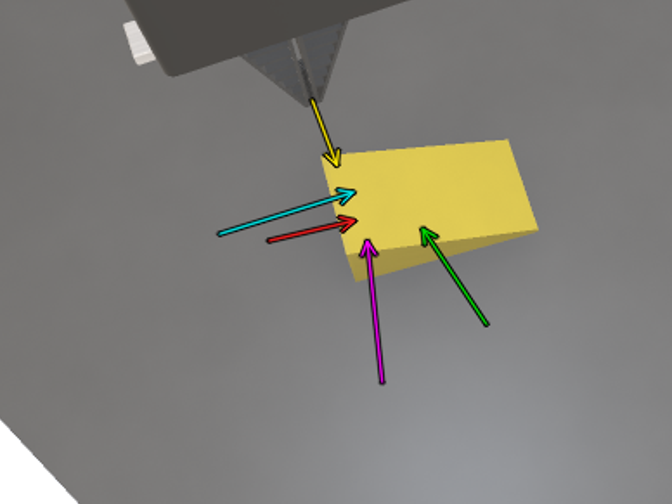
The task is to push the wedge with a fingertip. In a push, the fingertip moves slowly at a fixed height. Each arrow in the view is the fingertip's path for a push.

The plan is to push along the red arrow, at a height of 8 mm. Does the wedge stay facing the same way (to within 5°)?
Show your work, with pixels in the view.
The push goes from (268, 240) to (354, 220).
In the view, it goes mostly right.
The center of mass is at (407, 206).
The push's line passes through the center of mass.
Pushing right, through the center of mass, slides it with almost no turn.
Answer: Yes.
